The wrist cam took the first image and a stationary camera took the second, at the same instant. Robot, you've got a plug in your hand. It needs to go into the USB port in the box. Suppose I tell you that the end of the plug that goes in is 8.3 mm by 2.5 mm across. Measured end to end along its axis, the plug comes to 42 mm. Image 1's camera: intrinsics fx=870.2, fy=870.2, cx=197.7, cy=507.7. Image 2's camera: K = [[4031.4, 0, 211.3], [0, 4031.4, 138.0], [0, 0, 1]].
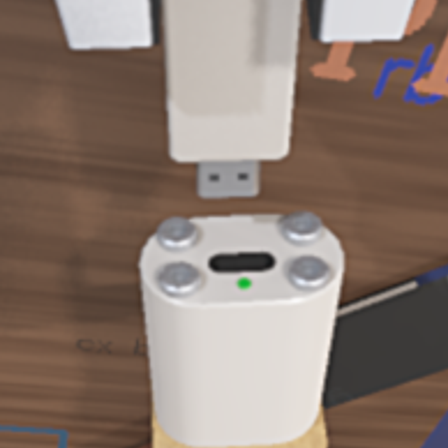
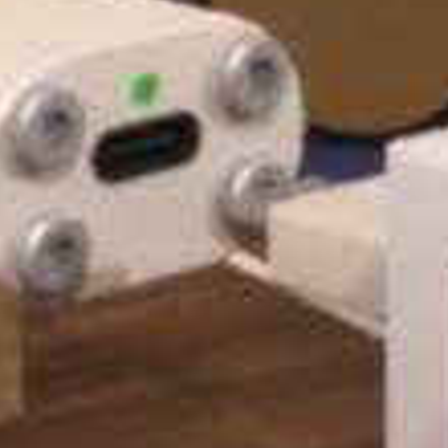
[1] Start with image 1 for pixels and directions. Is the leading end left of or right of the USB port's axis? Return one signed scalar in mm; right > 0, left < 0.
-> -2.2
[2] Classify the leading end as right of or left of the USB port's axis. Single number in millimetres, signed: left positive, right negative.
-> 2.2
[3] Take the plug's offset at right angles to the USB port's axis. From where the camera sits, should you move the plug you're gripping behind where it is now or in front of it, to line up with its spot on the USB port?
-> In front
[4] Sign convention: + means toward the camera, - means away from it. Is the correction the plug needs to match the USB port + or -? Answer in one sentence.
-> The correction is +.
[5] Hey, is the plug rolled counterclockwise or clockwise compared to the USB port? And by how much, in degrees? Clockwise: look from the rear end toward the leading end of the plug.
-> Clockwise, 2°
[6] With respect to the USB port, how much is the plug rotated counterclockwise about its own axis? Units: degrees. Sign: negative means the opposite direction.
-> -2
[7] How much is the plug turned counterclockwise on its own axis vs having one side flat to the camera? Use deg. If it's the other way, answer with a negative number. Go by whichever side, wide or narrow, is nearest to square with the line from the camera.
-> 3
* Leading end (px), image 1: (227, 191)
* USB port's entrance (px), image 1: (241, 262)
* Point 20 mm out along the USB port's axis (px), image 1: (246, 141)
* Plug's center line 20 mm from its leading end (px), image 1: (229, 47)
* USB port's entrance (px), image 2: (146, 147)
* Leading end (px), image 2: (275, 202)
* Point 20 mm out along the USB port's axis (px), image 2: (346, 204)
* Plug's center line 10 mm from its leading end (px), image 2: (378, 232)
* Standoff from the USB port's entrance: 10.7 mm
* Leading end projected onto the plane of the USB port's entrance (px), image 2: (170, 171)
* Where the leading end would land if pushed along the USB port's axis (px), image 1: (226, 252)
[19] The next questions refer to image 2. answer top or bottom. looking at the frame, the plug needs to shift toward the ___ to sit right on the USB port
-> top
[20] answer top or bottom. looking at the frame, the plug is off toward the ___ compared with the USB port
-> bottom
